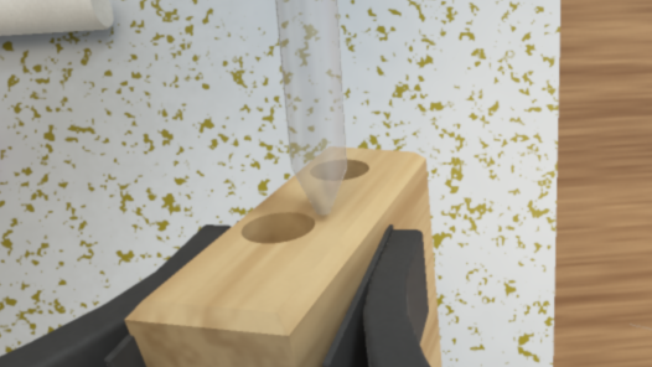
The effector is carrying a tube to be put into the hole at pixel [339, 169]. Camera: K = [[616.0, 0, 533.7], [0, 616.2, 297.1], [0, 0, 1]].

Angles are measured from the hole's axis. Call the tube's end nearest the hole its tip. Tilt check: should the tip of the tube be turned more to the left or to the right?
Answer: right
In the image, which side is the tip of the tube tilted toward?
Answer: Left
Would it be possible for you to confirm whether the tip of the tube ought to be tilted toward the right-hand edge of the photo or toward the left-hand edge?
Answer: It ought to be tilted toward the right-hand edge.
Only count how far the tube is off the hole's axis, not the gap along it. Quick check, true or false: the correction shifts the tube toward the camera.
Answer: False
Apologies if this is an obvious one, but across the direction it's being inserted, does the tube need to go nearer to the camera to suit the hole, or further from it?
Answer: further
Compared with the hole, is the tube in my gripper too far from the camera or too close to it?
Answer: It's too close to the camera.
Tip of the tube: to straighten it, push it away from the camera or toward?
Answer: Away
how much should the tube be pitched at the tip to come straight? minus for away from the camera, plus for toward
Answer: -7°
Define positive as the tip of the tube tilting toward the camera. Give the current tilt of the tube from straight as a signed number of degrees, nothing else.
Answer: 7
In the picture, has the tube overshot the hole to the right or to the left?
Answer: It has overshot to the left.
